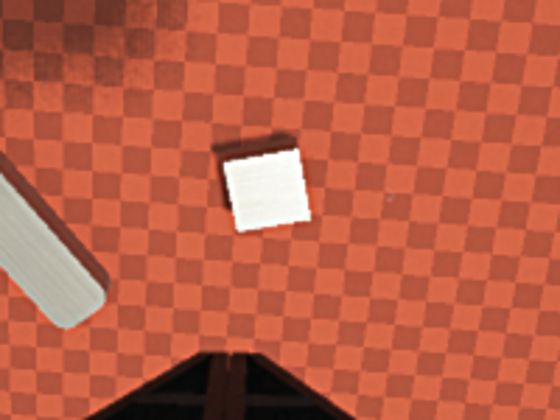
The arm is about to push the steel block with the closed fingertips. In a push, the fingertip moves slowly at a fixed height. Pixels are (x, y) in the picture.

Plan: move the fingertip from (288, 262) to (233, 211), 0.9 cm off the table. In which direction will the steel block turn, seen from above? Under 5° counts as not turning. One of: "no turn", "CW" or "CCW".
CW
